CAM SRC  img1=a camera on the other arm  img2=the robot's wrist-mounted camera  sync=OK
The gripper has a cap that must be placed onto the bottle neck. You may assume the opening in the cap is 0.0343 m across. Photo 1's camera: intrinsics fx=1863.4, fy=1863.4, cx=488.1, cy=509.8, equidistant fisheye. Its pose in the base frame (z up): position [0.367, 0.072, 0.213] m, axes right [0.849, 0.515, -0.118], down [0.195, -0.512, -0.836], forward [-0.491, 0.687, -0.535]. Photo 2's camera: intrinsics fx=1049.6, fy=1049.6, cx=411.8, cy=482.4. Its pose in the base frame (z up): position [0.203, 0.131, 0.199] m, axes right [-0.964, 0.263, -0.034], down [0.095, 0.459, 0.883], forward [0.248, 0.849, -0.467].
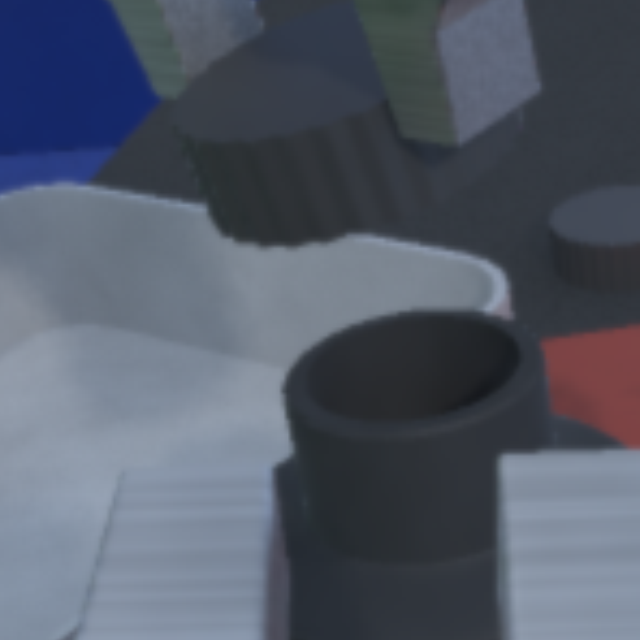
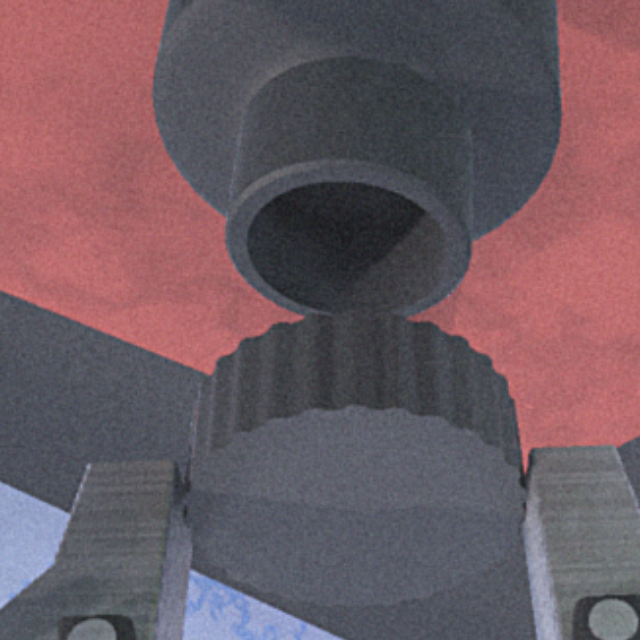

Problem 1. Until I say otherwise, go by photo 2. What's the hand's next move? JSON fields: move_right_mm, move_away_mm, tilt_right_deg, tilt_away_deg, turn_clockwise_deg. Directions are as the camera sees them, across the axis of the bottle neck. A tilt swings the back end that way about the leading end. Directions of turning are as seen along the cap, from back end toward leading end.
{"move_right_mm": -2.6, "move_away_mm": 0.5, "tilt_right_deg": -4, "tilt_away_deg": 10, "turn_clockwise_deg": 0}
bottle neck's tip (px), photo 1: (412, 366)
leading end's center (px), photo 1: (364, 161)
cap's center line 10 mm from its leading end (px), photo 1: (337, 86)
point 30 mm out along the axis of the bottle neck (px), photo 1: (377, 141)
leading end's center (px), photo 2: (355, 427)
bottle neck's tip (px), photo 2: (348, 254)
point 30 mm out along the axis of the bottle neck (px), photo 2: (332, 449)
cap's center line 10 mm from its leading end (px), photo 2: (356, 494)
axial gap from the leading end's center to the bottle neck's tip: 27 mm
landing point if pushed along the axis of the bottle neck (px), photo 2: (367, 253)
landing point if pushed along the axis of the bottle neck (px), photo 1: (397, 361)
